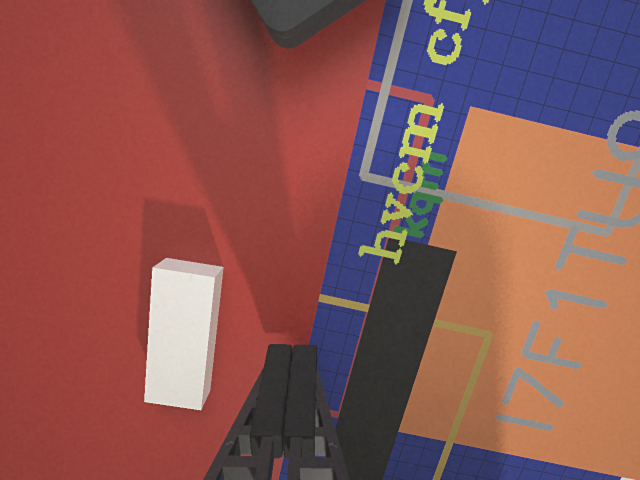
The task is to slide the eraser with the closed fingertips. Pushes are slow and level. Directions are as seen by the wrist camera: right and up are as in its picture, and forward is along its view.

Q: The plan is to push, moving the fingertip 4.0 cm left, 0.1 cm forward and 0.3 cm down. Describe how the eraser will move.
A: It slides, and turns clockwise by about 35° (seen from above).

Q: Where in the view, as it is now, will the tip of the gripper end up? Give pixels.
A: (182, 362)

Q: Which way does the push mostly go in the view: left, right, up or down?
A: left
